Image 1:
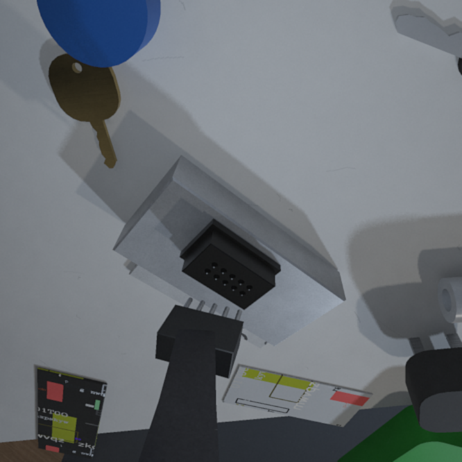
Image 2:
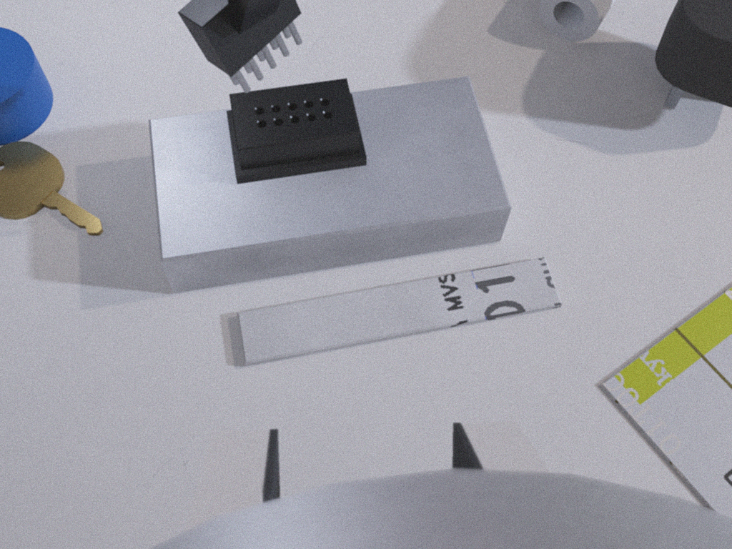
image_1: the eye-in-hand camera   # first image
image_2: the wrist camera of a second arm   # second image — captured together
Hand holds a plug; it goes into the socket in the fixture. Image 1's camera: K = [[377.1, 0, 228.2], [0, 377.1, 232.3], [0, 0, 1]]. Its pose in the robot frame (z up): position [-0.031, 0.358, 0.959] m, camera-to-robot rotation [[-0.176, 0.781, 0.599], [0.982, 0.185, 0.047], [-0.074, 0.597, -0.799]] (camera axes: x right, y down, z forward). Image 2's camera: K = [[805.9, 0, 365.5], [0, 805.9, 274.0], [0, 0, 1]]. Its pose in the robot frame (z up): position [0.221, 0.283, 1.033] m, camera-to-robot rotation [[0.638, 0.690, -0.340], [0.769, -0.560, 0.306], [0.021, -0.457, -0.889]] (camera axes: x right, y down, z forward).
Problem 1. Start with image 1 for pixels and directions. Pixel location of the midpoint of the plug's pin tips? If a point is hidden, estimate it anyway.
[214, 310]
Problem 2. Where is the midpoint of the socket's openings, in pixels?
[228, 279]
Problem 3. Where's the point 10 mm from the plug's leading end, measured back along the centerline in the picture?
[207, 325]
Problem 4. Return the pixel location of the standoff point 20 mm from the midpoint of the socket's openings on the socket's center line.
[224, 313]
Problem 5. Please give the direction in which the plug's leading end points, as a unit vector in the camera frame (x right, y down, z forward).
[0.22, -0.36, 0.91]
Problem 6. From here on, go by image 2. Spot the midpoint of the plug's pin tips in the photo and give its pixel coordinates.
[268, 62]
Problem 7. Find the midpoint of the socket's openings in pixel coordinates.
[293, 112]
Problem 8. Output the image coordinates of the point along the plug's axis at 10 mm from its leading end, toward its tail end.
[254, 36]
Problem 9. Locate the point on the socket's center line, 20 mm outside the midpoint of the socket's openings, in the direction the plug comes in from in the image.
[289, 67]
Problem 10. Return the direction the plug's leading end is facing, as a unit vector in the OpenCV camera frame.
[0.27, 0.48, 0.83]
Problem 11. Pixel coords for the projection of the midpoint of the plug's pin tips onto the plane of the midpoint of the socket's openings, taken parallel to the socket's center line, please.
[274, 113]
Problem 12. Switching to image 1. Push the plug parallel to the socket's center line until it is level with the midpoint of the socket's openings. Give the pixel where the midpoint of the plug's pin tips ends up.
[219, 272]
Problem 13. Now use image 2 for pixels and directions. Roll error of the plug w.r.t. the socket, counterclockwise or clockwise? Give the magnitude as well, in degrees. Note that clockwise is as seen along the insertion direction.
34 degrees counterclockwise
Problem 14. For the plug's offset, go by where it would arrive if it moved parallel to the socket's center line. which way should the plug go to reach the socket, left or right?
right
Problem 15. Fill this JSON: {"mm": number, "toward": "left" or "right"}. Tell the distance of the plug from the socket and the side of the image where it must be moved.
{"mm": 5.8, "toward": "right"}
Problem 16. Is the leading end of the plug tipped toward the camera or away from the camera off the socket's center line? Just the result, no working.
toward
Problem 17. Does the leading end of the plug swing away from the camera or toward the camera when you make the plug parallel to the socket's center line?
away
